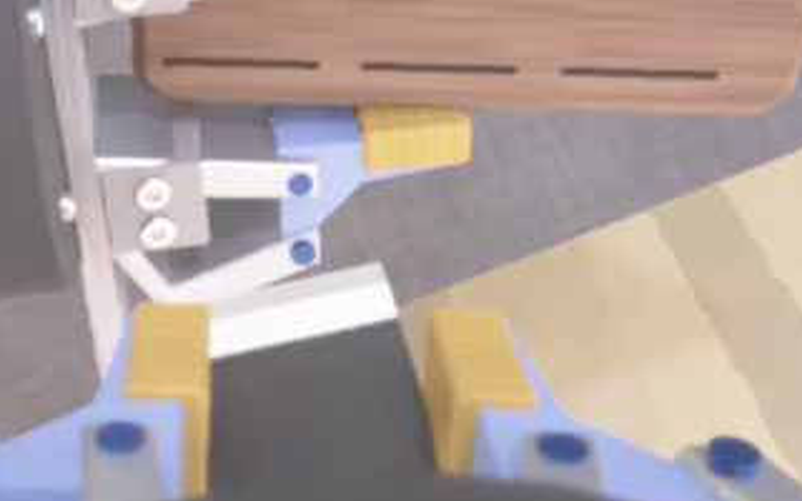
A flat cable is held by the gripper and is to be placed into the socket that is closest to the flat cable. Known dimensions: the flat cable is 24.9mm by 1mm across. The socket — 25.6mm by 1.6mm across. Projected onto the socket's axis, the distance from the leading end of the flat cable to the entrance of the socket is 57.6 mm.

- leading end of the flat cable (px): [282, 286]
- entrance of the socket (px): [239, 64]
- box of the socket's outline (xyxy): [161, 58, 317, 70]
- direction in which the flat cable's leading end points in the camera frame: [-0.11, -0.53, 0.84]
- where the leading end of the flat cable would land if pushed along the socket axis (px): [274, 56]
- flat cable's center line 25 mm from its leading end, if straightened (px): [288, 437]

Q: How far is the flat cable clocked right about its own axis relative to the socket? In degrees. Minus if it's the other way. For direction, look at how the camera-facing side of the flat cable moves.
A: -13

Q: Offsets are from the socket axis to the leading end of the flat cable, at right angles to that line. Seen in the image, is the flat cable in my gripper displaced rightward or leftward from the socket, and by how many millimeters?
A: Rightward, 6 mm

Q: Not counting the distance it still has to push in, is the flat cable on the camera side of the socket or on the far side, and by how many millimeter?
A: On the camera side, 1 mm.

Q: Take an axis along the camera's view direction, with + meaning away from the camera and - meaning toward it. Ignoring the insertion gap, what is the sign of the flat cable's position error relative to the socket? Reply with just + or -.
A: -

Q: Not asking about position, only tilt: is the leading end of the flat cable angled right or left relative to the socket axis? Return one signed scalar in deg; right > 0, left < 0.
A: -7

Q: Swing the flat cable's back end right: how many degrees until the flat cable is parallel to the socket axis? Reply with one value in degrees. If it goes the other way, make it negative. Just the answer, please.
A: -7

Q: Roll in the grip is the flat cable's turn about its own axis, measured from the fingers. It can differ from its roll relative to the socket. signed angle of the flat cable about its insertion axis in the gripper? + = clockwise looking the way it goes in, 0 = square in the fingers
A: -13°

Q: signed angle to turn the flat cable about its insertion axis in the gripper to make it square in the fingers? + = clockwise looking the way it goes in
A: +13°
